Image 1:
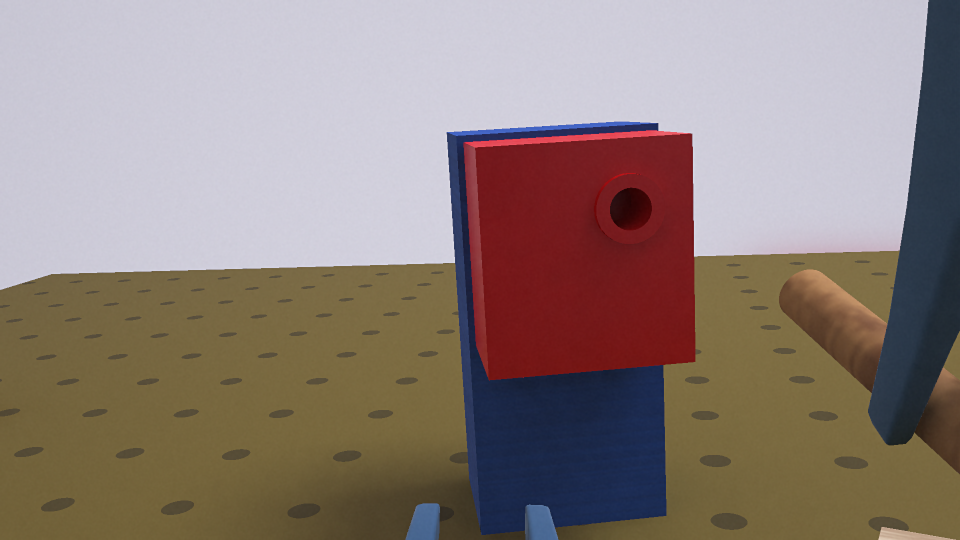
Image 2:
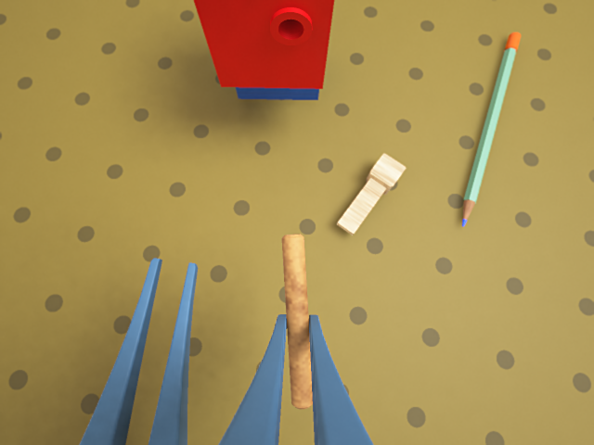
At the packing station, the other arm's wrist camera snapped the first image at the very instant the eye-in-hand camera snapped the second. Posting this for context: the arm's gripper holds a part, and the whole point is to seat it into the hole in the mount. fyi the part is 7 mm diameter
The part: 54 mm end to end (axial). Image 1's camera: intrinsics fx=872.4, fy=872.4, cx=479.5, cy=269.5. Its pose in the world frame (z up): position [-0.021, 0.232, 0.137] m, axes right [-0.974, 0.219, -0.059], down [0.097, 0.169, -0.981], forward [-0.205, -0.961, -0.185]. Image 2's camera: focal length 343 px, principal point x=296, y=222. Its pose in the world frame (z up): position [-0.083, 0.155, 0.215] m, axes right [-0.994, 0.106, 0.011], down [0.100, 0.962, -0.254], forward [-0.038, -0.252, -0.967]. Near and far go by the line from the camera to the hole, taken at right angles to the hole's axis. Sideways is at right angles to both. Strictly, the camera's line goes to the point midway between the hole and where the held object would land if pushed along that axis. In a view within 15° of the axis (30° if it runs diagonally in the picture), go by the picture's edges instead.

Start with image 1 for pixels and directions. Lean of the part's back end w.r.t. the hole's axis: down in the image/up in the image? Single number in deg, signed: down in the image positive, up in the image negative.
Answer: 11
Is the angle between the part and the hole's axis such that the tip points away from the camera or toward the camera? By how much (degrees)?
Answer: 10° toward
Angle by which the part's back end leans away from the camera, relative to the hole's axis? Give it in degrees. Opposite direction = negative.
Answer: 10
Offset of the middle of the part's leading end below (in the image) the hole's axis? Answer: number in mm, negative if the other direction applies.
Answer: 1.4
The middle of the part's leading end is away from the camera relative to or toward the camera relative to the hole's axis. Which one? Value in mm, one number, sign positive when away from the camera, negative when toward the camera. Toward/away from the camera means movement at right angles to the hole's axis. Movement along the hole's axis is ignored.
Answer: 2.7
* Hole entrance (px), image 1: x=630, y=209
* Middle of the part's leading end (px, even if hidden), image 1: x=800, y=290
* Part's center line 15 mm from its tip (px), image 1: x=866, y=346
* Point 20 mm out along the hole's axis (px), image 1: x=658, y=220
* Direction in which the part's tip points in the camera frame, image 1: [-0.19, -0.41, 0.89]
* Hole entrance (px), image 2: x=291, y=29
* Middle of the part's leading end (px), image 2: x=292, y=234
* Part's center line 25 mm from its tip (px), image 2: x=297, y=313
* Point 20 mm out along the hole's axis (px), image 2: x=290, y=77
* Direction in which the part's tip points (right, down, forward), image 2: [-0.06, -1.00, 0.00]
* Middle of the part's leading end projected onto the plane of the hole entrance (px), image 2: x=295, y=35
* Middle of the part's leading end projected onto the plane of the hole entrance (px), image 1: x=639, y=220
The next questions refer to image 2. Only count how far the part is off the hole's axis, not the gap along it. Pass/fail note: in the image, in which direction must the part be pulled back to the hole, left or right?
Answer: Left
